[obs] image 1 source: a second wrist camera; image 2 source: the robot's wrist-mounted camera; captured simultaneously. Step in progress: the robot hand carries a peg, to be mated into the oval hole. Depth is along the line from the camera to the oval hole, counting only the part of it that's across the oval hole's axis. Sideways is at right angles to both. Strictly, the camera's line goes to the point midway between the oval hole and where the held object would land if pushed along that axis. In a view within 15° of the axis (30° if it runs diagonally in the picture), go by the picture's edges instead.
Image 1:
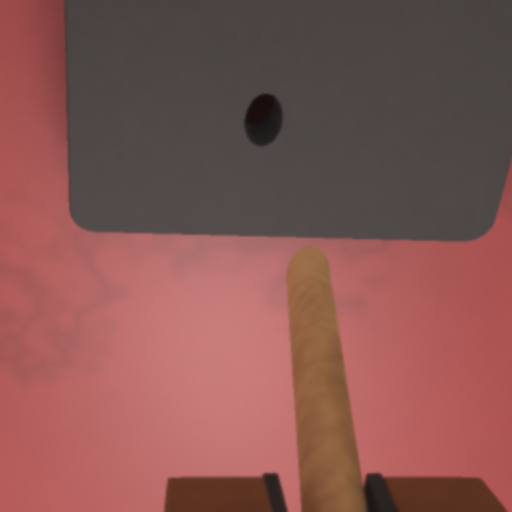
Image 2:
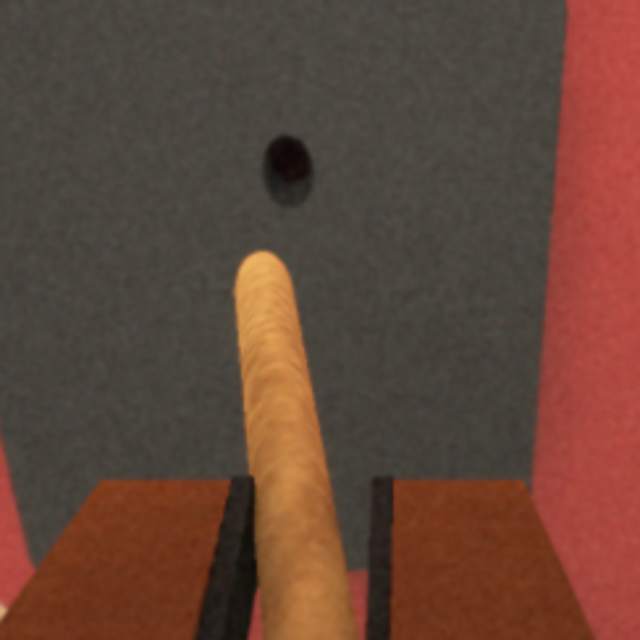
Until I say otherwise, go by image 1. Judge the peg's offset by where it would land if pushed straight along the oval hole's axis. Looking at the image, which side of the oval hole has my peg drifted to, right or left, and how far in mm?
Left, 1.1 mm
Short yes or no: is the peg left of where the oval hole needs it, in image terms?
Yes
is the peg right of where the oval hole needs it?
no
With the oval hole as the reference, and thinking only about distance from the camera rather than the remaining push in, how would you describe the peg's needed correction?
Closer to the camera
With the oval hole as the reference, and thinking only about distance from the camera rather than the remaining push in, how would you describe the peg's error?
Further from the camera than the target
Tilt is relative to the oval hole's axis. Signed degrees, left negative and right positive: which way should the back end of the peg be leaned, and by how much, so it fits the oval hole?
+7°
